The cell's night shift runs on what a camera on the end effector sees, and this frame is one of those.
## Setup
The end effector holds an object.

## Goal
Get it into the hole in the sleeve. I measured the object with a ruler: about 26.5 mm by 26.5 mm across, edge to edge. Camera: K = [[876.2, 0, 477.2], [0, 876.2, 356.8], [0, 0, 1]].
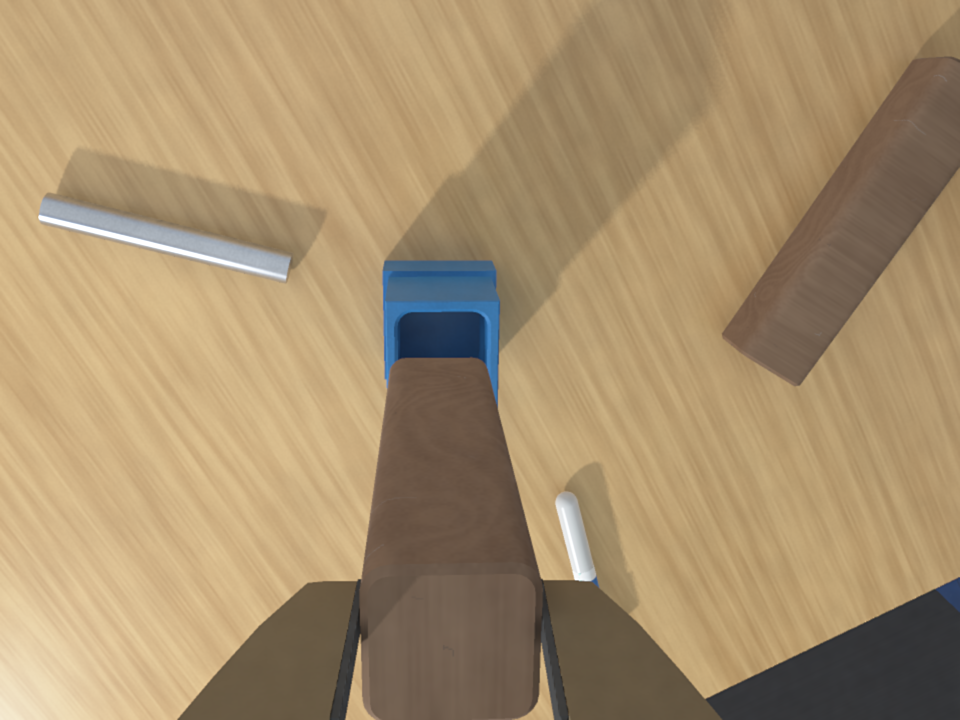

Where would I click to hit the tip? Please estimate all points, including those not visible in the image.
(438, 403)
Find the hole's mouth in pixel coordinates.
(442, 356)
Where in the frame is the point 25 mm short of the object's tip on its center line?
(440, 436)
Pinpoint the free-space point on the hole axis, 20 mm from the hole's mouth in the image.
(444, 376)
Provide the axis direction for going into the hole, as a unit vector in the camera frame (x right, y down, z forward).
[-0.07, -0.29, 0.95]
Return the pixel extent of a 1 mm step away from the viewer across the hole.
3.2
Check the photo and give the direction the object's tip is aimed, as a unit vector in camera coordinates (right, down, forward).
[-0.06, -0.26, 0.96]
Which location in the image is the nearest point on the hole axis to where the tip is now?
(445, 387)
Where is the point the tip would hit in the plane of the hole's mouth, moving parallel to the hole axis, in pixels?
(436, 370)
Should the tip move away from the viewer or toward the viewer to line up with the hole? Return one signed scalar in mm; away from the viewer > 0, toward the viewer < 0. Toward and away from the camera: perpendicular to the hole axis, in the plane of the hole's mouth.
-4
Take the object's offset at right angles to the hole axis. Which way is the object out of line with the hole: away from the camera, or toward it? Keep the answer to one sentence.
It is out of line away from the camera.
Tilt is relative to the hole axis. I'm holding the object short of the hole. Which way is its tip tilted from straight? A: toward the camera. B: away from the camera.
B
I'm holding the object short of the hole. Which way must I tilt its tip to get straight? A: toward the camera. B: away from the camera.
A
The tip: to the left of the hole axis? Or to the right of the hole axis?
left
